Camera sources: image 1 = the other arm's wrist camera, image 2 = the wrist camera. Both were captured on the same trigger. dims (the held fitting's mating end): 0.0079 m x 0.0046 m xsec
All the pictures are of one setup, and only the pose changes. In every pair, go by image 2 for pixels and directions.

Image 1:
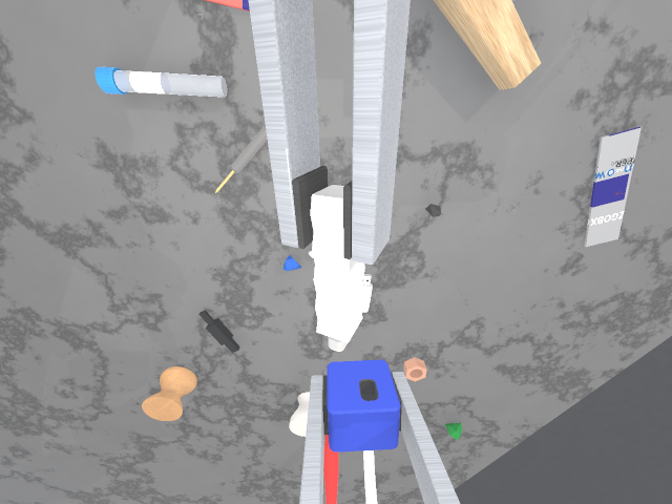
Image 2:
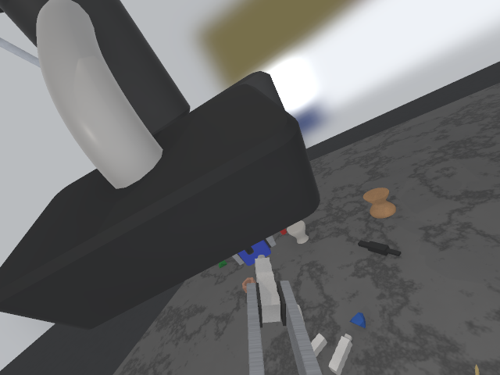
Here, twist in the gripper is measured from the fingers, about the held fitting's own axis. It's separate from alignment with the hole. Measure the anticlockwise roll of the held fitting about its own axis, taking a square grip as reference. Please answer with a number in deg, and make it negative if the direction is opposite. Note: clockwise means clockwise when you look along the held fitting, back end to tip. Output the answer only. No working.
-0.1

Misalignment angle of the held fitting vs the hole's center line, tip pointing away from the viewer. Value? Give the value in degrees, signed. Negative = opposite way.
+8.5

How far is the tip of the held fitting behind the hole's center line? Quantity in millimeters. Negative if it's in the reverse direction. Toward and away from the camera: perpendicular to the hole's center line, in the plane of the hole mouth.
-8.1
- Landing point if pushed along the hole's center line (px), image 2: (255, 239)

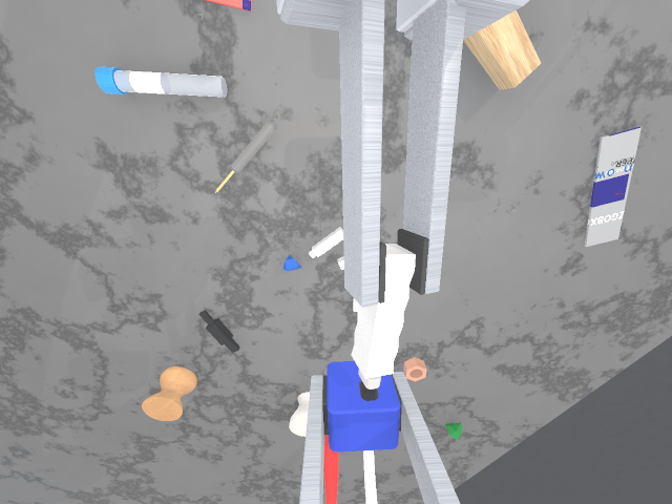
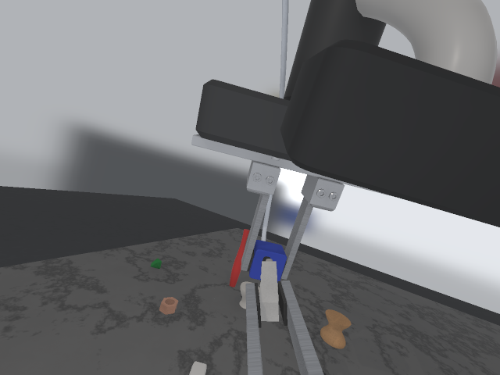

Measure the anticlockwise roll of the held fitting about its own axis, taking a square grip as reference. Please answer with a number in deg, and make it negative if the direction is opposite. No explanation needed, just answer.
-0.2

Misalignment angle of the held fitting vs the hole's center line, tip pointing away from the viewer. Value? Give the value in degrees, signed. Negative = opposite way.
+3.6

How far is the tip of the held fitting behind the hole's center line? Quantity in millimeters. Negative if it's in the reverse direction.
-2.5
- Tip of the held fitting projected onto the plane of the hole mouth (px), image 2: (267, 258)

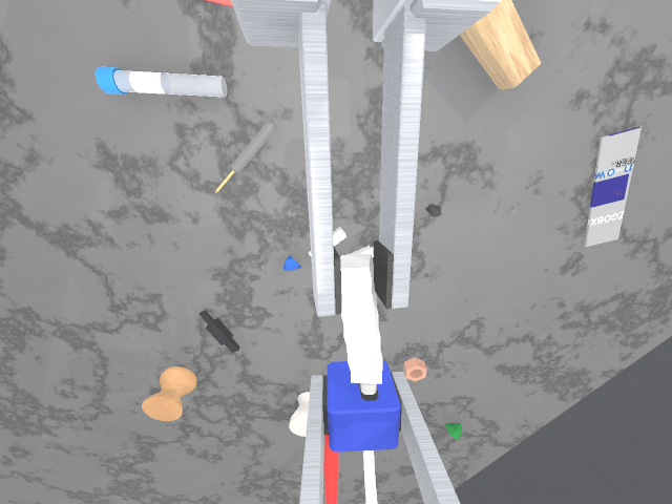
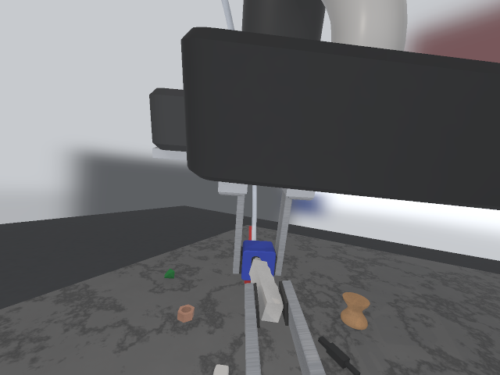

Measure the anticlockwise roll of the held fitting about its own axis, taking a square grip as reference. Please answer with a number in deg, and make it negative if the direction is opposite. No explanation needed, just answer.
-19.5

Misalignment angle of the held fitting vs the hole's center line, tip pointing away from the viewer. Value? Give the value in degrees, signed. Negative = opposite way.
+0.5

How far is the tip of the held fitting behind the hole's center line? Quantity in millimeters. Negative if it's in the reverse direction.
-2.0
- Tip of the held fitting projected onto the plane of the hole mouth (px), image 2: (255, 259)
